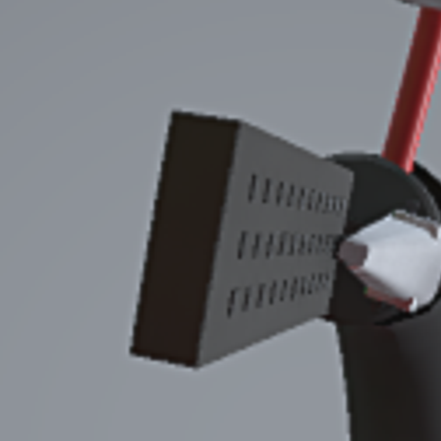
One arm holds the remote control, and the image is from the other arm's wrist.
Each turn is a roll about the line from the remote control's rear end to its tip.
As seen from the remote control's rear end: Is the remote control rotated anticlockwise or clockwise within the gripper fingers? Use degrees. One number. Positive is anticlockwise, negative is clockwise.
-9

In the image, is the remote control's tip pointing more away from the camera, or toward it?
toward

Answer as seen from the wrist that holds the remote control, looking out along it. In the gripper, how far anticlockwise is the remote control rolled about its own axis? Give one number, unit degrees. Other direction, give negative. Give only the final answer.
-9

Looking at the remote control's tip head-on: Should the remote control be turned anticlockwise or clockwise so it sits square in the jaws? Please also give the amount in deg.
clockwise, 9°
